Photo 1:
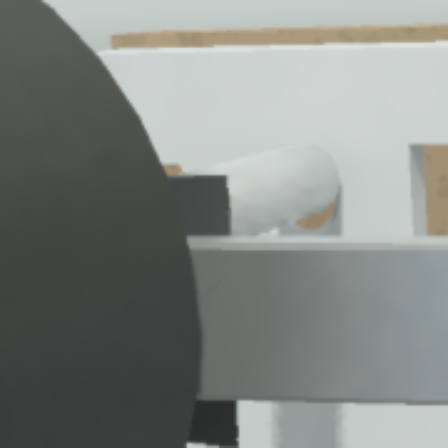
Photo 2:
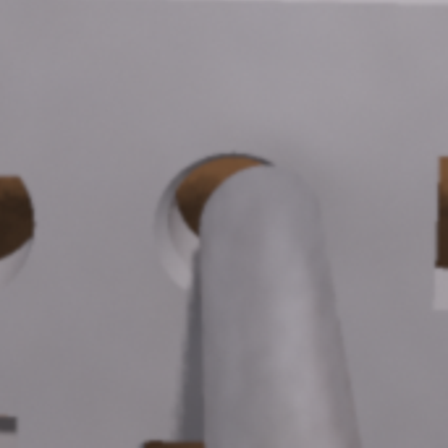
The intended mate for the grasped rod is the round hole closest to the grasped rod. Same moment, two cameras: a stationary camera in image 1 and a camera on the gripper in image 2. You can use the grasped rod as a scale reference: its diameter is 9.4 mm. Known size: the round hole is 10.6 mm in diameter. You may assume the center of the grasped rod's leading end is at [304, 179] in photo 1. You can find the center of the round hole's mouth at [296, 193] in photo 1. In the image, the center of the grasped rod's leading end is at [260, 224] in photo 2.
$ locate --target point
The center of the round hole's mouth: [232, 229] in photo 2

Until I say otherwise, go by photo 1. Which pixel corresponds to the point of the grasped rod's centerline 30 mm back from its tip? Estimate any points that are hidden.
[233, 202]

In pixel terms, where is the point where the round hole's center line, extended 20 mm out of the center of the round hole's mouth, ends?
[224, 212]

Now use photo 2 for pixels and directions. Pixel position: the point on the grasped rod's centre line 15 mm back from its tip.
[275, 372]

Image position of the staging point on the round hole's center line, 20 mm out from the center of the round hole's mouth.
[192, 441]

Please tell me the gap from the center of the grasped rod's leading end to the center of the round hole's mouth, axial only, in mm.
2.5 mm

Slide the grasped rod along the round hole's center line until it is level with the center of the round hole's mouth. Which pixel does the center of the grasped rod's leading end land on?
[263, 203]

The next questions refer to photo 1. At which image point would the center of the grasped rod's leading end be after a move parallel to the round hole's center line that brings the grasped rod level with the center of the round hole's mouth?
[312, 177]

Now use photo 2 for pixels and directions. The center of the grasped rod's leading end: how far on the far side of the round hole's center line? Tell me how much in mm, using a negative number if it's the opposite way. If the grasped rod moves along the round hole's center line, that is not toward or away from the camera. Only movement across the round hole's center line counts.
-2.5

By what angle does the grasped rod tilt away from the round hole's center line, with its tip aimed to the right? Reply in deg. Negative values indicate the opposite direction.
-9

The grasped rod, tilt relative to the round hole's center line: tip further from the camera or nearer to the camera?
Further

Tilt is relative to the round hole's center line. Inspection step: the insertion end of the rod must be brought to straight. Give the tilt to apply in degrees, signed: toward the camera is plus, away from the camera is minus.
2°

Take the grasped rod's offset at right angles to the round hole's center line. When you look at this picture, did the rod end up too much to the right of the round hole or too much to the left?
right

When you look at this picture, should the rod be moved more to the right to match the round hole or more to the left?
left
